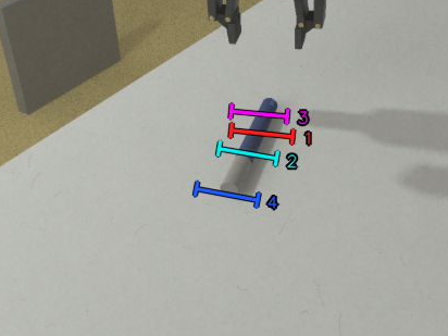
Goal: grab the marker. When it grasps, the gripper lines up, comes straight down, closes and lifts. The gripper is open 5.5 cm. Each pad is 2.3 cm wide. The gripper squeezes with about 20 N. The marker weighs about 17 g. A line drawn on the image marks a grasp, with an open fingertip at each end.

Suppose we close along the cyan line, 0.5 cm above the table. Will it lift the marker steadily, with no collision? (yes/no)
yes
